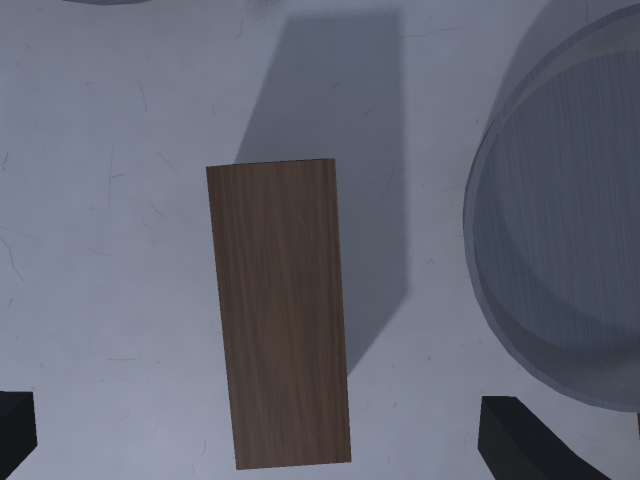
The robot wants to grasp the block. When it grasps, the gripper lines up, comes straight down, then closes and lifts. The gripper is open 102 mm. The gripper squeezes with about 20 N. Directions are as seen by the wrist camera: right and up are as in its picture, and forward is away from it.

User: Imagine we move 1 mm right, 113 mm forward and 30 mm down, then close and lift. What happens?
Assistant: It's held firmly, and lifts cleanly.

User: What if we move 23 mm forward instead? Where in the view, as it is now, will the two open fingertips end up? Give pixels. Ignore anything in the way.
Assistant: (84, 388) and (452, 391)
